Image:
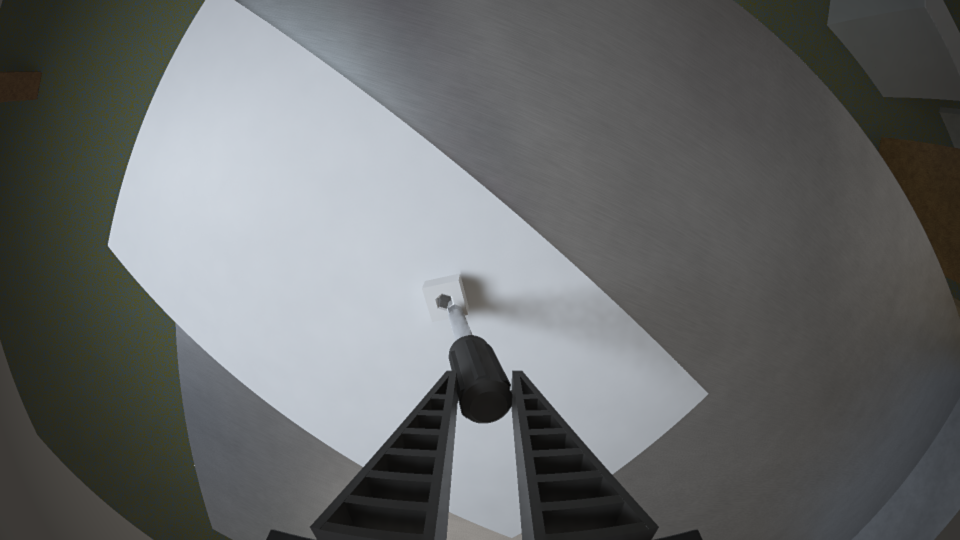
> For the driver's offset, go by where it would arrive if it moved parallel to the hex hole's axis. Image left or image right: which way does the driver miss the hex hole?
Image right

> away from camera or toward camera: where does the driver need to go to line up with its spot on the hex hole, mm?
toward camera, 4 mm

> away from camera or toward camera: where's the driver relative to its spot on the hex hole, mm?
away from camera, 4 mm

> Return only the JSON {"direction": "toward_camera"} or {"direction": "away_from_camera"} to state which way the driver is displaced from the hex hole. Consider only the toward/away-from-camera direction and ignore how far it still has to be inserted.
{"direction": "away_from_camera"}

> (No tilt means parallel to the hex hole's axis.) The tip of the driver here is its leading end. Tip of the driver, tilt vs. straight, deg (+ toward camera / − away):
-7°

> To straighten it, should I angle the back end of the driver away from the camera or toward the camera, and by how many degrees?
Away from the camera, 7 degrees

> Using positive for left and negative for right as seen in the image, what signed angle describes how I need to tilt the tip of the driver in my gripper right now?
-10°

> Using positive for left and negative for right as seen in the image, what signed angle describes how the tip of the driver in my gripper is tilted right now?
10°

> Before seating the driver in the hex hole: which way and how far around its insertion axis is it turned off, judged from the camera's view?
clockwise 13°

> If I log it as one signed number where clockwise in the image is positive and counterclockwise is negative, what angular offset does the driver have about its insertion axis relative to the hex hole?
13°
